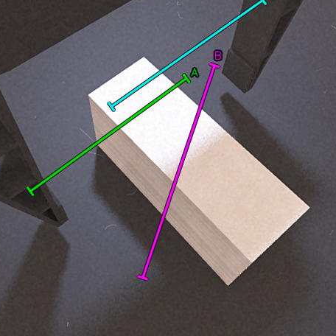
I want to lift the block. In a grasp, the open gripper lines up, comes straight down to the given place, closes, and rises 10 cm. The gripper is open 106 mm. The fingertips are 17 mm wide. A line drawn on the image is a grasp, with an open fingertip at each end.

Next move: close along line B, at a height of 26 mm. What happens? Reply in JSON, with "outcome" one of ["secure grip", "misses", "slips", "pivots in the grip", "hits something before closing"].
{"outcome": "secure grip"}
